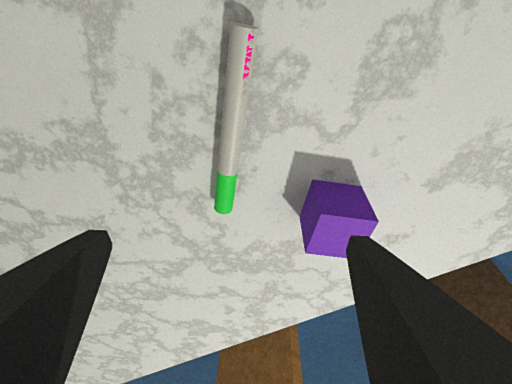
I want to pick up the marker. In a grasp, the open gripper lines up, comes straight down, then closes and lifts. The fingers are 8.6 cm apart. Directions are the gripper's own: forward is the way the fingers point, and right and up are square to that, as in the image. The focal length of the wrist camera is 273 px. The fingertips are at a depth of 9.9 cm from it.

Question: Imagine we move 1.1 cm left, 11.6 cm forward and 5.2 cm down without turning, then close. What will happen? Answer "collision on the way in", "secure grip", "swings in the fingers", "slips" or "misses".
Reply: secure grip
